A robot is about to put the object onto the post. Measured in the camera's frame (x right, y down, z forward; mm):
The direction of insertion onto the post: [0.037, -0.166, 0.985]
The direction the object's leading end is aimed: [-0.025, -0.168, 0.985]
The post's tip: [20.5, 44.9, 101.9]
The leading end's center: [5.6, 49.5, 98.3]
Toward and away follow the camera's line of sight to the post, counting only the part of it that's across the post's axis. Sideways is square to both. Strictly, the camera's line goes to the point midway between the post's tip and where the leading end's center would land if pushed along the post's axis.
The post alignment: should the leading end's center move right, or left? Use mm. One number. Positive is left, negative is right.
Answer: -15.1
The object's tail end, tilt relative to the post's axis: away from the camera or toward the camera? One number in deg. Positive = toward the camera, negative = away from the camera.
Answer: -1
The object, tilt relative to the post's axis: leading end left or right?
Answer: left
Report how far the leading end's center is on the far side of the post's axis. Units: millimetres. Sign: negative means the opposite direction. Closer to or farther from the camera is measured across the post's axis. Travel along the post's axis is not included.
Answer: 1.7
